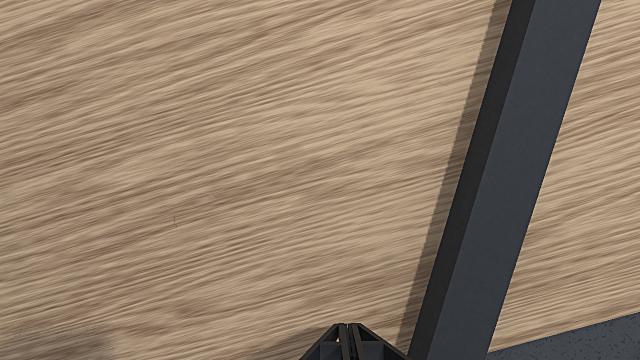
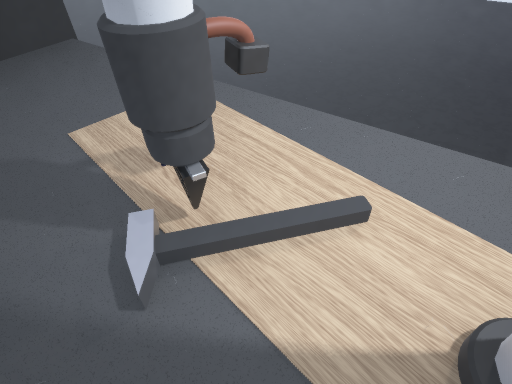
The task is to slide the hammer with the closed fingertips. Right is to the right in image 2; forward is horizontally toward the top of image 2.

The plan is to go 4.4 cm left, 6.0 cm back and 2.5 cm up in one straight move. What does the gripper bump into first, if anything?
Nothing
